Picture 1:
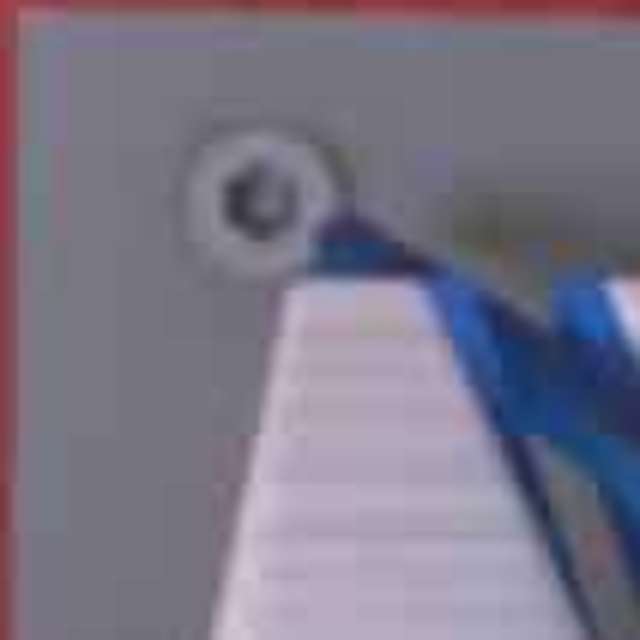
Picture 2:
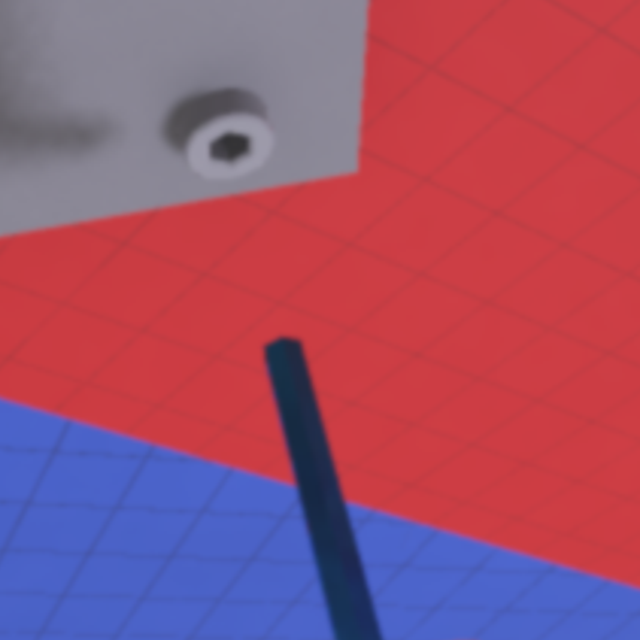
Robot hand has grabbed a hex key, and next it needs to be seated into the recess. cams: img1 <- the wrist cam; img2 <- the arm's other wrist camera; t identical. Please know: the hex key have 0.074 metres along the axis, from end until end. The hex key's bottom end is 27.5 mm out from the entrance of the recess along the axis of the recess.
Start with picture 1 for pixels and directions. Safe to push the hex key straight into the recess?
Yes. It's lined up and straight, so push it straight in.
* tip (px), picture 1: x=346, y=248
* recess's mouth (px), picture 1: x=263, y=203
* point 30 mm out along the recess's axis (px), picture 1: x=355, y=253
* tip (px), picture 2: x=281, y=347
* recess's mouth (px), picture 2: x=229, y=149
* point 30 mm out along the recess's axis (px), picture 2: x=286, y=367
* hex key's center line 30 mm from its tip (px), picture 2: x=351, y=613
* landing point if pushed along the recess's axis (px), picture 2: x=229, y=149
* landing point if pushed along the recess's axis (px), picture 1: x=263, y=203
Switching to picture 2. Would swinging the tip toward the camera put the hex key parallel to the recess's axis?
yes
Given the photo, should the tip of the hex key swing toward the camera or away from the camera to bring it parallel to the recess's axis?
toward
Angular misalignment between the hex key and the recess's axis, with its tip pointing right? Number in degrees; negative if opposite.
0
